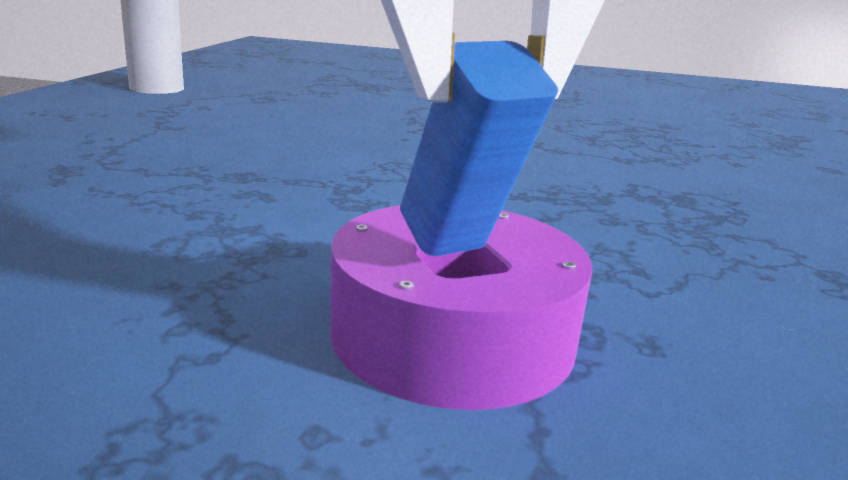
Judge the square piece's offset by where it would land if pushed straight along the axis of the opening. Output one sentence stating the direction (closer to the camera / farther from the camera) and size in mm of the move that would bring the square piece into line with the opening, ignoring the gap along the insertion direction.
Move it 3.6 mm farther from the camera.
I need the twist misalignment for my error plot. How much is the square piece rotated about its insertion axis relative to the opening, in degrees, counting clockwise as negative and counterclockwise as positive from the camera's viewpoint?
6°
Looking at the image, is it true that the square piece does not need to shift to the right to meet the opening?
No
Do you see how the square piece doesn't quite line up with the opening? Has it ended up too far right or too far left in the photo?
It's ended up too far left.
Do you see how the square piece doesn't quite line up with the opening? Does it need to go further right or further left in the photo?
It needs to go further right.
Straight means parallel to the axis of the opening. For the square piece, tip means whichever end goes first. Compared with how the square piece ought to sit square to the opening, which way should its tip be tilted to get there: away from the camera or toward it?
Toward it
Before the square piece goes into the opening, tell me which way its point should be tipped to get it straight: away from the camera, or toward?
Toward
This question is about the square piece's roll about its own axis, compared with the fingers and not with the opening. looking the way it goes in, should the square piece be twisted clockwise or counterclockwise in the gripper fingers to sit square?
clockwise
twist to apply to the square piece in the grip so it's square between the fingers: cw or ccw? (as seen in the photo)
cw
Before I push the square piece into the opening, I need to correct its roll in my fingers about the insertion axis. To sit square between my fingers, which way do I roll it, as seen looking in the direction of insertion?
Clockwise
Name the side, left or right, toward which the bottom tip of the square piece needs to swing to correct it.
right
